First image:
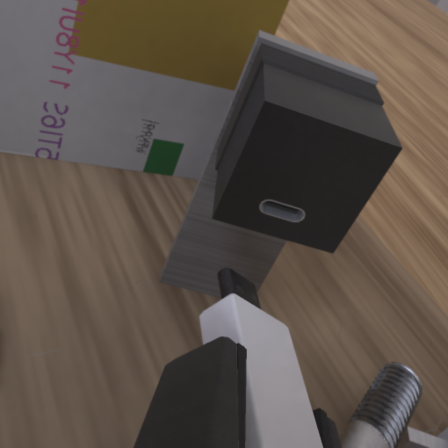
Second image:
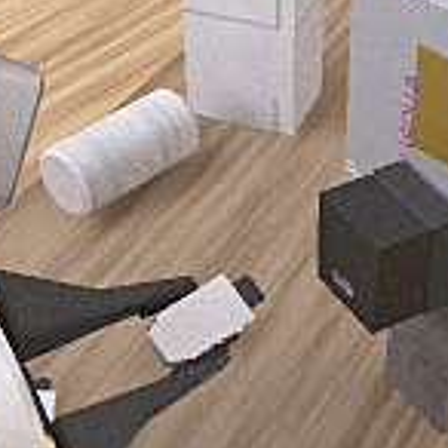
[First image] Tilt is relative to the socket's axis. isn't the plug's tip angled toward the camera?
yes
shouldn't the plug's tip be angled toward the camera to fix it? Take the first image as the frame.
no
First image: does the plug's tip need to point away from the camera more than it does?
yes
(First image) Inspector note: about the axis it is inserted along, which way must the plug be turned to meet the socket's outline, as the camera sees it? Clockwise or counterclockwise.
counterclockwise
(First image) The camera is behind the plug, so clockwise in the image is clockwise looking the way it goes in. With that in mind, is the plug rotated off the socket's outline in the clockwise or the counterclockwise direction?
It's rotated off in the clockwise direction.
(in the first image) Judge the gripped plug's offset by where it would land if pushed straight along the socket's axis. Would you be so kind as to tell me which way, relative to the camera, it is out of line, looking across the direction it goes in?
Toward the camera
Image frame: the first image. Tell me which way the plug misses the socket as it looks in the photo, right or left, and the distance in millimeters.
Left, 8.3 millimeters
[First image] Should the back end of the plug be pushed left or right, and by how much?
Left, 12.0°
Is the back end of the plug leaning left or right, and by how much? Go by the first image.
Right, 12.0°
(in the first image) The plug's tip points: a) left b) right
a
